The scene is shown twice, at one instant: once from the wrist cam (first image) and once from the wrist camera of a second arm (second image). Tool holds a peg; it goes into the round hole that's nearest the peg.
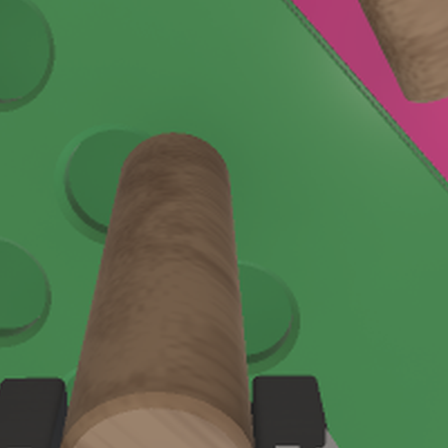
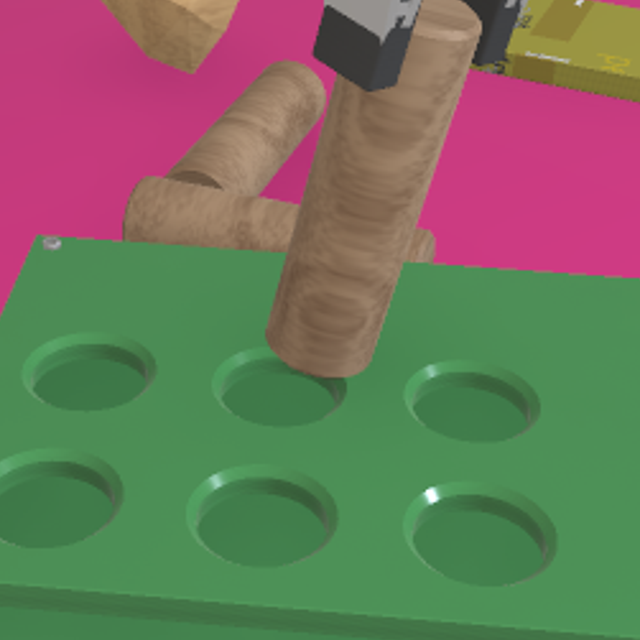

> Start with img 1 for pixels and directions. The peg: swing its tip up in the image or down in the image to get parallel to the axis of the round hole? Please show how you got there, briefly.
Tip at [174, 181]
50 mm back along its center line: [167, 305]
If it were straight, that would be at [130, 267]
The difference has a component of 38.4 px down in the image
At about 5.32 px/mm, that's 38.4 / 5.32 = 7.2 mm
Its tail end leans asin(7.2 / 50) = 8° that way, so its tip points up in the image
Final answer: down

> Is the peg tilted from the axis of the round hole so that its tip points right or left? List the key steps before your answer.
Tip at [174, 181]
50 mm back along its center line: [167, 305]
If it were straight, that would be at [130, 267]
The difference has a component of 35.2 px right
At about 5.65 px/mm, that's 35.2 / 5.65 = 6.2 mm
Its tail end leans asin(6.2 / 50) = 7° that way, so its tip points left
Final answer: left

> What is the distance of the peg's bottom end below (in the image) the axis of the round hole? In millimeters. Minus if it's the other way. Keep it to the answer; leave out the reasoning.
-2.6

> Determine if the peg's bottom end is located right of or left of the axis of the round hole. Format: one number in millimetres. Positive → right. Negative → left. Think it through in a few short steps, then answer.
Tip at [174, 181], round hole at [116, 186]
Gap along the axis ≈ 2.4 mm
Pushed straight in, it lands at [176, 178]
Its miss has a component of 60.4 px right
Scale that way ≈ 4.08 px/mm
Offset = 60.4 / 4.08 = 14.8 mm
Final answer: 14.8

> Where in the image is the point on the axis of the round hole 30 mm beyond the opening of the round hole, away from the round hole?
[82, 231]

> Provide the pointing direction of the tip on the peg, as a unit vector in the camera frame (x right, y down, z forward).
[-0.01, -0.35, 0.94]

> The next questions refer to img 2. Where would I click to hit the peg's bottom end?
[317, 347]

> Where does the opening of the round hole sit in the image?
[279, 384]

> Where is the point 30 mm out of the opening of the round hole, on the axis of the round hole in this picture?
[284, 275]

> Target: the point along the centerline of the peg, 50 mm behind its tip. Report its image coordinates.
[372, 167]

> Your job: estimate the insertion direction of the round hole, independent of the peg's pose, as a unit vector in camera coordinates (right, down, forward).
[-0.03, 0.83, 0.55]

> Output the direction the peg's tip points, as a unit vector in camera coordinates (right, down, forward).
[-0.22, 0.80, 0.56]

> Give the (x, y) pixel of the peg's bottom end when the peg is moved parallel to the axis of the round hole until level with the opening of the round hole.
[316, 355]

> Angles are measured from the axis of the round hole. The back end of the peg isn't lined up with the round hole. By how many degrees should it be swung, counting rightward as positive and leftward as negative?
-11°

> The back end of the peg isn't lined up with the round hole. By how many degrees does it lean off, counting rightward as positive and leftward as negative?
+11°
